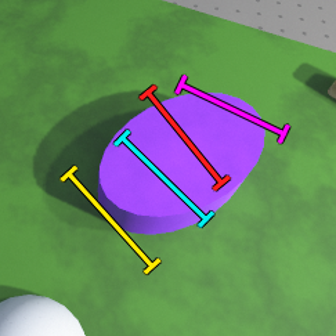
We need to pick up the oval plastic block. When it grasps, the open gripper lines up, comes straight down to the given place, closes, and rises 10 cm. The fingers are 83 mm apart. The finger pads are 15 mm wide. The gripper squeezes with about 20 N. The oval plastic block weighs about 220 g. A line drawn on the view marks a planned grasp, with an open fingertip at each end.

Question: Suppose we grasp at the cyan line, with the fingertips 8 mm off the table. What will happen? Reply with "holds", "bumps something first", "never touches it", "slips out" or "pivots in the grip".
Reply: holds
